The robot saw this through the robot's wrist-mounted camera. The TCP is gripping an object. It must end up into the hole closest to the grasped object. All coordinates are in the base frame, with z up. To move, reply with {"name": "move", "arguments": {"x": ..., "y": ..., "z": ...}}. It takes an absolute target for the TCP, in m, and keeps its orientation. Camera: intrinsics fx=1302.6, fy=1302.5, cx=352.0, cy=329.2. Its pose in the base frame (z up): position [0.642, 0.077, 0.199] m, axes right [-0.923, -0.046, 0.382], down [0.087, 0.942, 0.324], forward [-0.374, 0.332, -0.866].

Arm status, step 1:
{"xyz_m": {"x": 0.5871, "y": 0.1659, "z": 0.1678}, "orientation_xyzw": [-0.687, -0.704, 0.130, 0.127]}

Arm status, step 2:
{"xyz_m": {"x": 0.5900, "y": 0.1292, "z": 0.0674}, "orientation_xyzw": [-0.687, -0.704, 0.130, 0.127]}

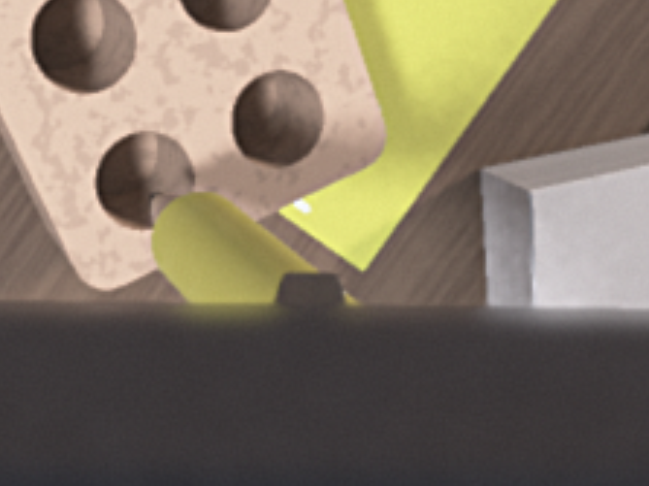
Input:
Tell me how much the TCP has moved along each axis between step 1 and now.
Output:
{"x": 0.0029, "y": -0.0367, "z": -0.1004}
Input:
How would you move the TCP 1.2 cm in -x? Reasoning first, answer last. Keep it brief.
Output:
Now at {"x": 0.5900, "y": 0.1292, "z": 0.0674}
Move by {"x": -0.0120, "y": 0.0000, "z": 0.0000}
x: 0.5900 - 0.0120 = 0.5780
y: 0.1292 + 0.0000 = 0.1292
z: 0.0674 + 0.0000 = 0.0674
Answer: {"name": "move", "arguments": {"x": 0.5780, "y": 0.1292, "z": 0.0674}}
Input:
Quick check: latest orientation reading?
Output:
[-0.687, -0.704, 0.130, 0.127]
